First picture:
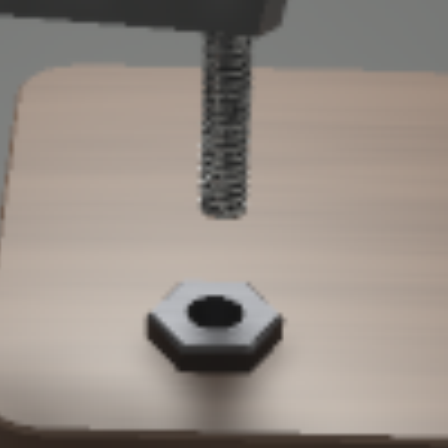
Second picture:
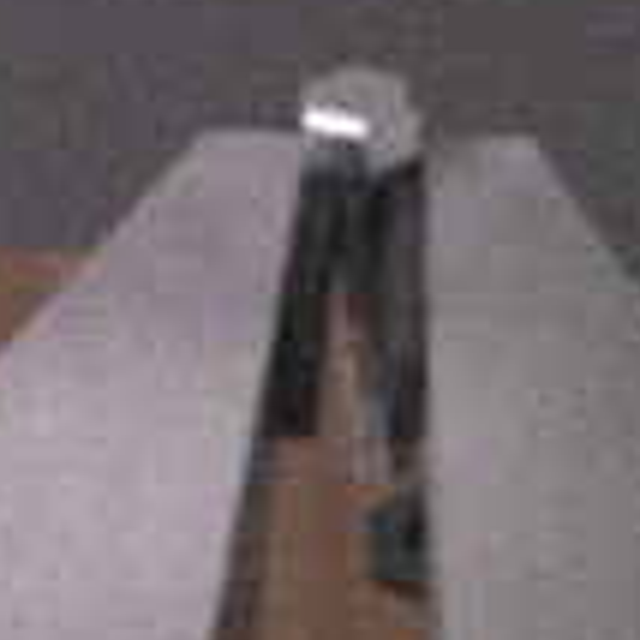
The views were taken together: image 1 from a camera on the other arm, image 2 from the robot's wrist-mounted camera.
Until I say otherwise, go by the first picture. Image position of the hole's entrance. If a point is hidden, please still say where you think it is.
(215, 312)
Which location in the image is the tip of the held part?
(222, 209)
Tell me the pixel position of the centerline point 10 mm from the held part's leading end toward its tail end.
(226, 96)
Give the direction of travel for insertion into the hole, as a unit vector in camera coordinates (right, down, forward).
[0.07, 0.74, 0.67]
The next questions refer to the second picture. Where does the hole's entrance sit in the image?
(435, 531)
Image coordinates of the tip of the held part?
(386, 463)
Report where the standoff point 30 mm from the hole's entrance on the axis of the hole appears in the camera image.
(450, 217)
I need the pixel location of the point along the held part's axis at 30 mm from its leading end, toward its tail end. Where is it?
(358, 112)
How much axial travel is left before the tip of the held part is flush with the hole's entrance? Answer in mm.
7.6 mm
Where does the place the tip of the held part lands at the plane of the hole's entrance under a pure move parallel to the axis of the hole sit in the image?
(385, 531)
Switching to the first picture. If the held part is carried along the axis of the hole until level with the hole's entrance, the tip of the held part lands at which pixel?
(220, 287)
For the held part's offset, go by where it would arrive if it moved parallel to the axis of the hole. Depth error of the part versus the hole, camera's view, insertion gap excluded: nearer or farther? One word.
farther
